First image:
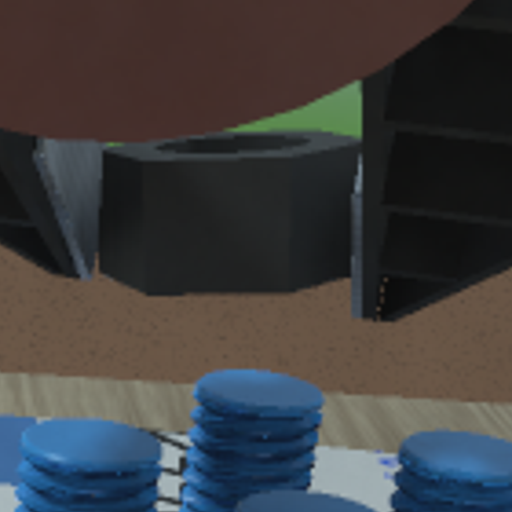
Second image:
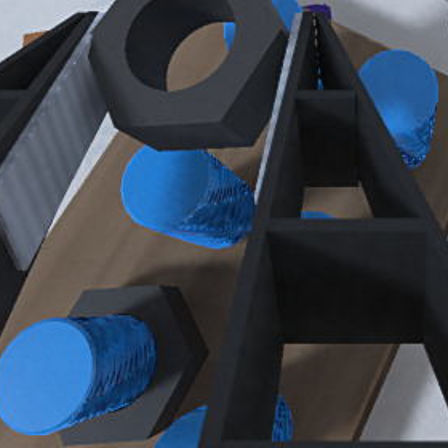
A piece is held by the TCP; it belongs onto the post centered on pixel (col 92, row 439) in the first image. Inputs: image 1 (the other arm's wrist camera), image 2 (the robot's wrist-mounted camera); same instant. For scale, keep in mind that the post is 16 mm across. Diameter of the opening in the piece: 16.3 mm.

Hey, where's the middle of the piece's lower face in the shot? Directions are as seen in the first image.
(232, 273)
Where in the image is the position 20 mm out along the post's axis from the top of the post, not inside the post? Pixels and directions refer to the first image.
(112, 253)
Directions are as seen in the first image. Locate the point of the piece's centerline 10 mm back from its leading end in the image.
(232, 179)
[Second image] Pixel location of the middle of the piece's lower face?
(215, 68)
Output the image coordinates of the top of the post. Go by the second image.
(165, 180)
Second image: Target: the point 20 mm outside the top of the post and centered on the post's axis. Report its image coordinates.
(123, 157)
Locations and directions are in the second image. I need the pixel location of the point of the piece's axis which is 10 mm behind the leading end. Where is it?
(190, 45)
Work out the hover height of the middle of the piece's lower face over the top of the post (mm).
16 mm
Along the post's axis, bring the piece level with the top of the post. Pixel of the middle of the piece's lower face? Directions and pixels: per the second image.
(237, 97)
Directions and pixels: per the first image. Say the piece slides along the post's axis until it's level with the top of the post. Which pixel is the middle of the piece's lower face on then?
(212, 416)
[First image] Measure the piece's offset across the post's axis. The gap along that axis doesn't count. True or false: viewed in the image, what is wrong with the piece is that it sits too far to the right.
True
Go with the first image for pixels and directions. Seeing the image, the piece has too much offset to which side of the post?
The right
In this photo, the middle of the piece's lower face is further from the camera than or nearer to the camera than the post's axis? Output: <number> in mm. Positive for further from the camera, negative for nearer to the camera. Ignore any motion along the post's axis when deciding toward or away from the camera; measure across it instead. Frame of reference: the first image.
+13
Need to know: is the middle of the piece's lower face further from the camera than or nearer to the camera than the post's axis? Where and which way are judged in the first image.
Further
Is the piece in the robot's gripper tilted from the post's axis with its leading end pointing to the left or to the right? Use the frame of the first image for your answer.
Right
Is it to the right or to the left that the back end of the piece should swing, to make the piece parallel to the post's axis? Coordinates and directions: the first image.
Right
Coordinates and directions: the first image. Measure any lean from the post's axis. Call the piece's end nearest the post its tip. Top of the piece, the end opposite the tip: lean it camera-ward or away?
Camera-ward
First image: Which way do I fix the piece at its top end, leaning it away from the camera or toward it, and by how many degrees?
Toward the camera, 3°
